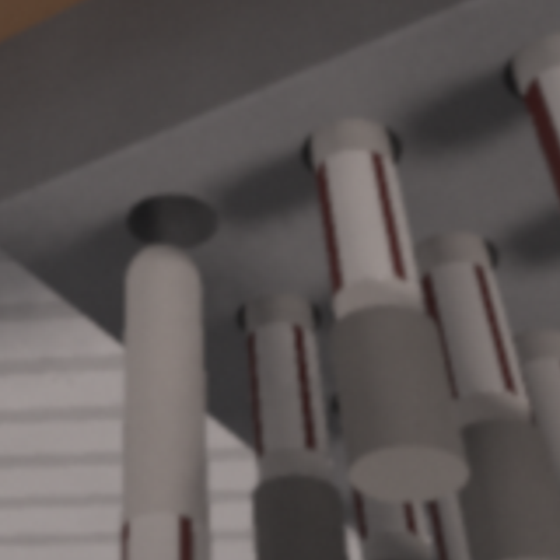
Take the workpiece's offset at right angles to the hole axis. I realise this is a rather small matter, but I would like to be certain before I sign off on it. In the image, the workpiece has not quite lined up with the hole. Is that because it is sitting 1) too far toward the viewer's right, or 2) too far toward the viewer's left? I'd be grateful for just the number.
2
